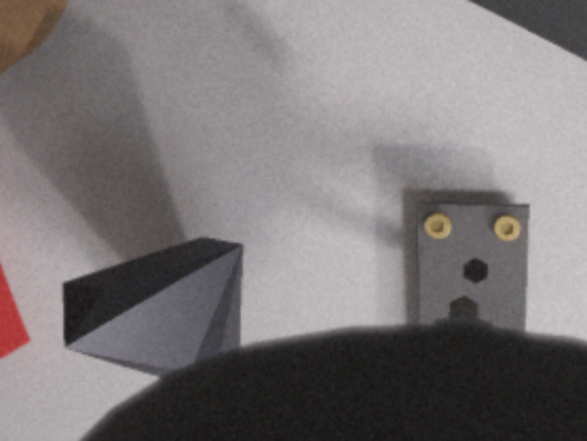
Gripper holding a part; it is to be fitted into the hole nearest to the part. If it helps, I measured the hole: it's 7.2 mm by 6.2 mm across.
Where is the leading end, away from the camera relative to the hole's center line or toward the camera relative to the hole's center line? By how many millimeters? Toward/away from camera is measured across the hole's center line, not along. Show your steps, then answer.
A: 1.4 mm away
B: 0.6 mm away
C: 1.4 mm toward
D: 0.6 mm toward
Leading end at (463, 309), hole at (475, 270)
Gap along the axis ≈ 24.6 mm
Pushed straight in, it lands at (472, 275)
Its miss has a component of 5.2 px away from the camera
Scale that way ≈ 3.75 px/mm
Offset = 5.2 / 3.75 = 1.4 mm
Answer: A
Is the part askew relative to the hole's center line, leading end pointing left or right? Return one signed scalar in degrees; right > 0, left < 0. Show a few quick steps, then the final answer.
Leading end at (463, 309)
10 mm back along its center line: (463, 326)
If it were straight, that would be at (459, 326)
The difference has a component of 3.5 px right
At about 4.91 px/mm, that's 3.5 / 4.91 = 0.7 mm
Its tail end leans asin(0.7 / 10) = 4° that way, so its leading end points left
Answer: -4
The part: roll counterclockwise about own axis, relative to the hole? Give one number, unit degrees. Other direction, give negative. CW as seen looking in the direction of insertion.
-2
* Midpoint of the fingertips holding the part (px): (458, 426)
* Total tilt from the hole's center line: 4 degrees
